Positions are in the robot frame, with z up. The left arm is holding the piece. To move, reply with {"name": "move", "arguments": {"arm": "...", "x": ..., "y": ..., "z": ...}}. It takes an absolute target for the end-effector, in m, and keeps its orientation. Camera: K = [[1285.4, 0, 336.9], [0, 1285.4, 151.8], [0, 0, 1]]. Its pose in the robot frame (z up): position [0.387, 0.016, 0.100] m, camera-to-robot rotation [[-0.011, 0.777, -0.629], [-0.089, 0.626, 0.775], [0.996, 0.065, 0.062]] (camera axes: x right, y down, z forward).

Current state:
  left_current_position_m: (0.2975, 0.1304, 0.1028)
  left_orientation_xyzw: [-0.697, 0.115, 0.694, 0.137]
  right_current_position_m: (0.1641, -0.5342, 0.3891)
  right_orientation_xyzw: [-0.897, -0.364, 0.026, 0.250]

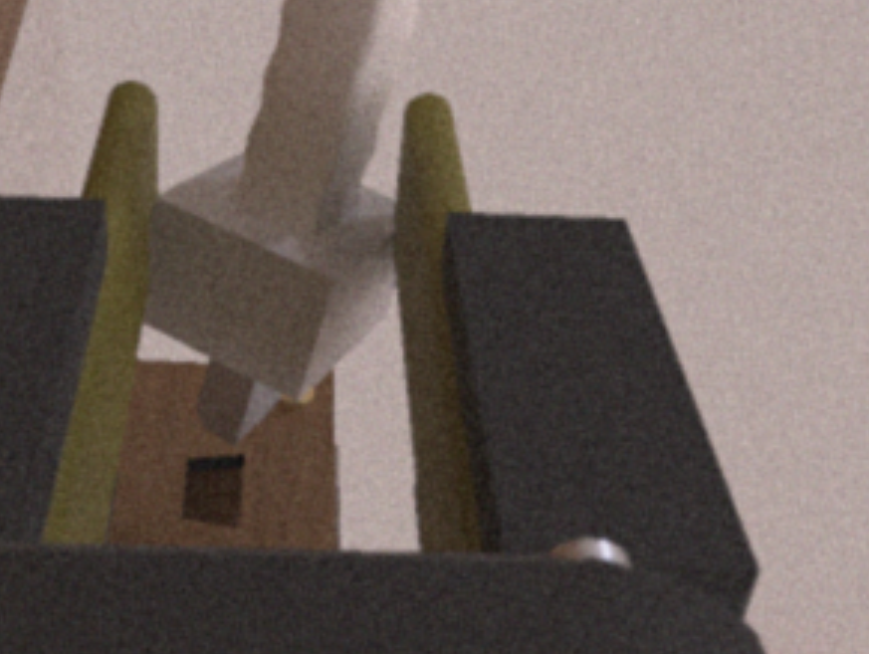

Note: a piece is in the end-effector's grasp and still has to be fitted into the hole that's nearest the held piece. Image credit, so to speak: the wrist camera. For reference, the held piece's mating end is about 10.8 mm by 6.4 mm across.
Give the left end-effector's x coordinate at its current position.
0.2975 m
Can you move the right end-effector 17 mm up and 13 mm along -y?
{"name": "move", "arguments": {"arm": "right", "x": 0.1641, "y": -0.5472, "z": 0.4061}}
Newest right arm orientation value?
[-0.897, -0.364, 0.026, 0.250]
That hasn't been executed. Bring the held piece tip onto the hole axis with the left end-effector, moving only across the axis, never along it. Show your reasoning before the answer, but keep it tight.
Now at (0.2975, 0.1304, 0.1028)
Move by (-0.0001, 0.0000, -0.0018)
x: 0.2975 - 0.0001 = 0.2974
y: 0.1304 + 0.0000 = 0.1304
z: 0.1028 - 0.0018 = 0.1010
=> {"name": "move", "arguments": {"arm": "left", "x": 0.2974, "y": 0.1304, "z": 0.1010}}
